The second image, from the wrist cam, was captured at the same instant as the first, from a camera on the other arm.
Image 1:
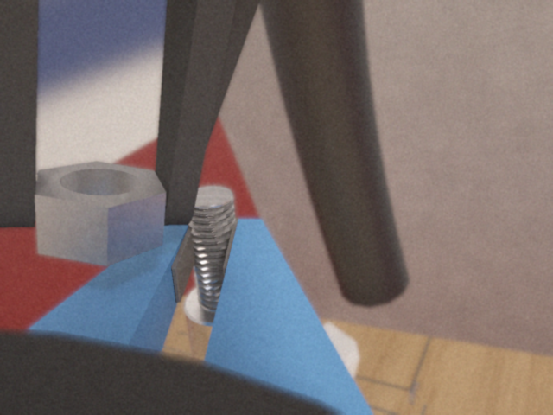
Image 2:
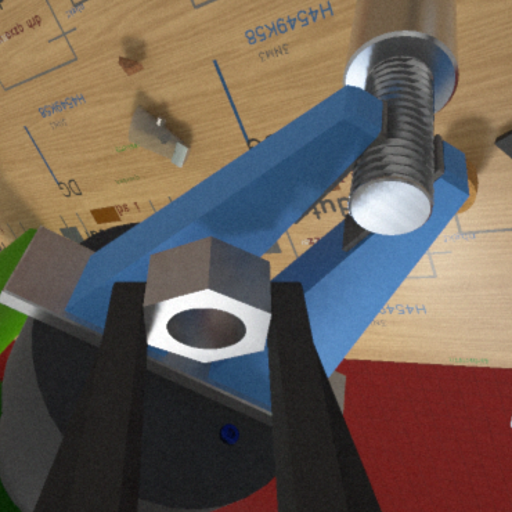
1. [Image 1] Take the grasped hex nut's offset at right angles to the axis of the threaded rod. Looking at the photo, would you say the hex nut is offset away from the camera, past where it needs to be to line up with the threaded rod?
No
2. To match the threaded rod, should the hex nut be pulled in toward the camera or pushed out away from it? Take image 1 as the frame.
Pushed out
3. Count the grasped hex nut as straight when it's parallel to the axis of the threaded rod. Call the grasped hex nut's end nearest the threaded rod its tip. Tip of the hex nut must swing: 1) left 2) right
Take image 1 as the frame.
2
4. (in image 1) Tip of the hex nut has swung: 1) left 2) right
1
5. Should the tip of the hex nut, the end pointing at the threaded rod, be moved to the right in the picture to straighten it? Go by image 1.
Yes
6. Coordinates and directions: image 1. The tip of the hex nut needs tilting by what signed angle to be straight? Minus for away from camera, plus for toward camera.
-2°
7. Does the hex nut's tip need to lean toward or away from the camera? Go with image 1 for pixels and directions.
It needs to lean away from the camera.
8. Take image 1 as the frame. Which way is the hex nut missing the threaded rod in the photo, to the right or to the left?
It's missing it to the left.
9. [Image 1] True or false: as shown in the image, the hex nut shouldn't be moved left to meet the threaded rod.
True
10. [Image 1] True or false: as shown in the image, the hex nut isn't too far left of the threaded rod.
False
